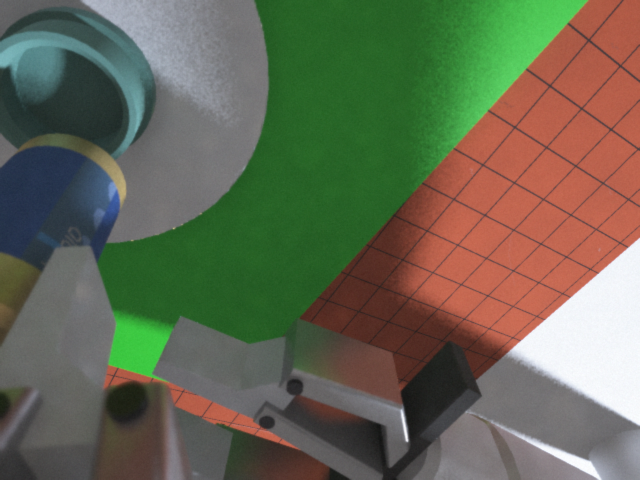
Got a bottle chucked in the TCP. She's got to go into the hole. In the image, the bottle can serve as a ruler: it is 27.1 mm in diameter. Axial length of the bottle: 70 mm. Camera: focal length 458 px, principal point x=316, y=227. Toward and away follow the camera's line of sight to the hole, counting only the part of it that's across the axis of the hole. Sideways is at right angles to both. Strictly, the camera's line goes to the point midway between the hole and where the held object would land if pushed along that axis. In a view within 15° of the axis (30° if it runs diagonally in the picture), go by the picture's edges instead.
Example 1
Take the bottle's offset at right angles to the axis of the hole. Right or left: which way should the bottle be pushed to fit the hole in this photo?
It should be pushed to the left.
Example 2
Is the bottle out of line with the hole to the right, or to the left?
right
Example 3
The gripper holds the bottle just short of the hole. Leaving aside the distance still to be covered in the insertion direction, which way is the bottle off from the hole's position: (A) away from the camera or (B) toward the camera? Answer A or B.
A
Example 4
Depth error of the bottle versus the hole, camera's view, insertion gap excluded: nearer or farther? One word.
farther
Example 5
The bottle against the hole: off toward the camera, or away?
away
